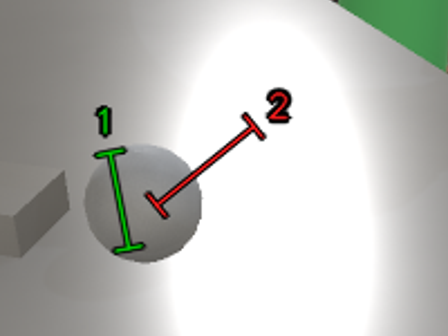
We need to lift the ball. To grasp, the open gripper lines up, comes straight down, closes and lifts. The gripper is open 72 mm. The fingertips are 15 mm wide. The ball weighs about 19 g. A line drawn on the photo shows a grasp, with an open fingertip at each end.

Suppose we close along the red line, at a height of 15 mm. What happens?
A finger hits the ball on the way in.
